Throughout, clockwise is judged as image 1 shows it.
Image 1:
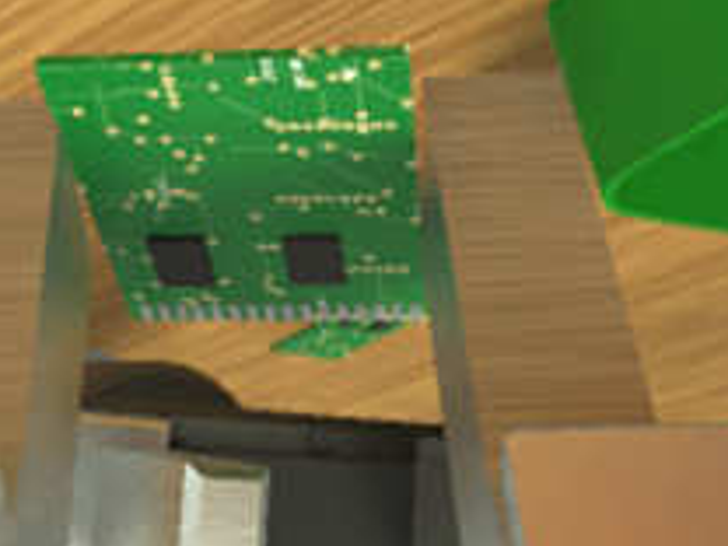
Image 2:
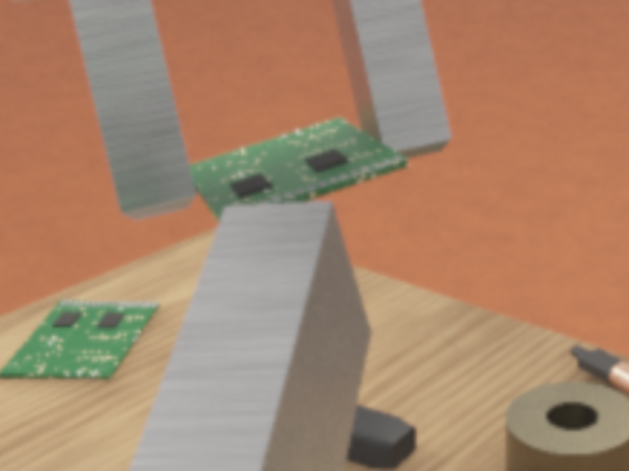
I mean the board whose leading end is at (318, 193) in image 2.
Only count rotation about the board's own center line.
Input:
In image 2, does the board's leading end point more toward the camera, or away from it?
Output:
toward

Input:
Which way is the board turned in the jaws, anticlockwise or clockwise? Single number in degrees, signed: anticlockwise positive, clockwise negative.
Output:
-5.0
